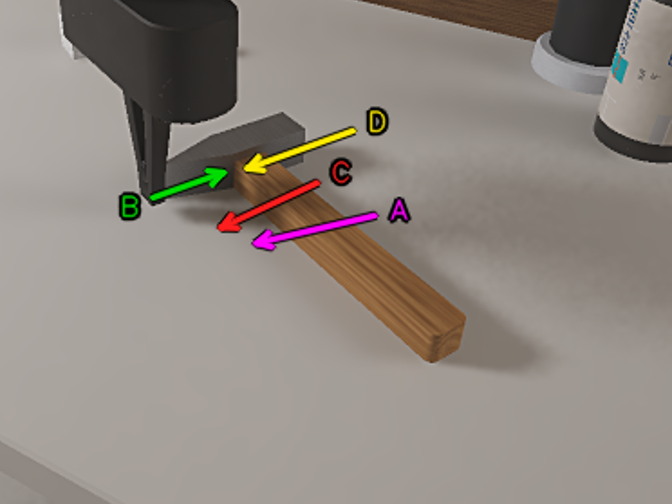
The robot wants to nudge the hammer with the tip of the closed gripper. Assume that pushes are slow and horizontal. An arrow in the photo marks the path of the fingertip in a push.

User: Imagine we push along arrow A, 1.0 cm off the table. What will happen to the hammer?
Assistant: It slides, and turns clockwise by about 35° (seen from above).
